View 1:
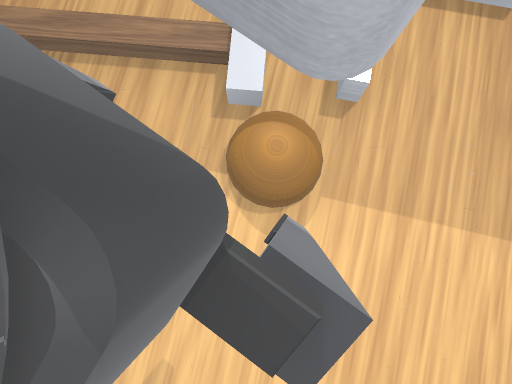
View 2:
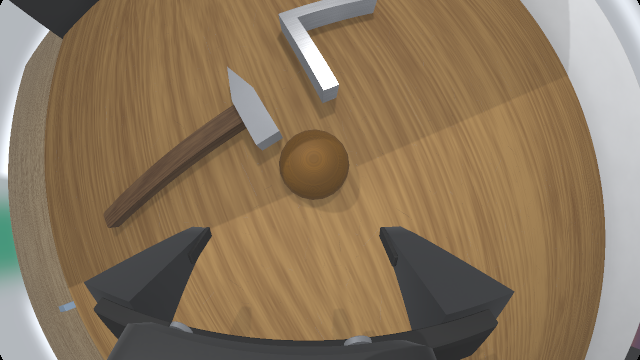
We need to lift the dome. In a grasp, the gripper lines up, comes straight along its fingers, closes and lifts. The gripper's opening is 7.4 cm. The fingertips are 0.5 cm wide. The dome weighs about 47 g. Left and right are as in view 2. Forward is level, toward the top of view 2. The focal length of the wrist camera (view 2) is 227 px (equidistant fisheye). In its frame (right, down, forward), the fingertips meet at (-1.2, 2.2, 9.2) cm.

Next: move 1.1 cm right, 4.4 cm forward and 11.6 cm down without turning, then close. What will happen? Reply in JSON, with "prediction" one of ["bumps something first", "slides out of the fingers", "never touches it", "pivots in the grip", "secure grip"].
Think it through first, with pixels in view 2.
Open fingertips: (277, 167) and (355, 166)
Their height above the table: 0.5 cm
Way in: clear.
The fingers overlap it by 2.8 cm from their tips.
Width at the pads: 6.4 cm
Once gripped, the pads press on it about 15° from head-on.
Weight: about 47 g
Center of mass: (314, 162)
The pads can hold that.
Answer: {"prediction": "secure grip"}

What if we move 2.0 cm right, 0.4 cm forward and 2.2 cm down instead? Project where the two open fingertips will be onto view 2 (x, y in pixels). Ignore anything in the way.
(265, 220) and (404, 216)

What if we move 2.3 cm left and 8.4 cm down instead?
(230, 216) and (321, 216)

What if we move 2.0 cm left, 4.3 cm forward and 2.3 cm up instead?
(150, 126) and (338, 112)

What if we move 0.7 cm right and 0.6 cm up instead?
(218, 234) and (399, 232)
